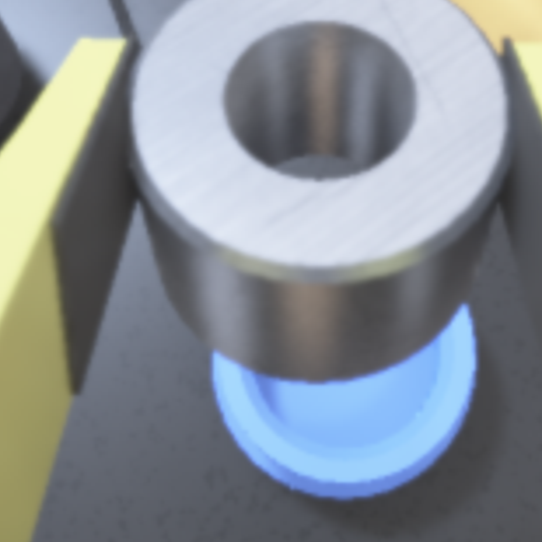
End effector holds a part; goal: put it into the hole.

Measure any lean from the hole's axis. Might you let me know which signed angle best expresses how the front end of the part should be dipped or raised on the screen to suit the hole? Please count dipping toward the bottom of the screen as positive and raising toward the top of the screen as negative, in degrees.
-13°
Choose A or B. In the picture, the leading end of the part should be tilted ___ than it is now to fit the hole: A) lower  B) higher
B
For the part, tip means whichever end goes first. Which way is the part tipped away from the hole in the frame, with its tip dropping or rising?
dropping
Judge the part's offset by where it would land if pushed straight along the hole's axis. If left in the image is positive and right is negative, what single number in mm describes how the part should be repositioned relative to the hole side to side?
-4.8 mm
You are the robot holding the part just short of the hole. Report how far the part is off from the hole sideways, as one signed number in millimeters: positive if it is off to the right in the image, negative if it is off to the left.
-4.8 mm
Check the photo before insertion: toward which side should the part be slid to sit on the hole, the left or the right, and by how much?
The right, 4.8 mm
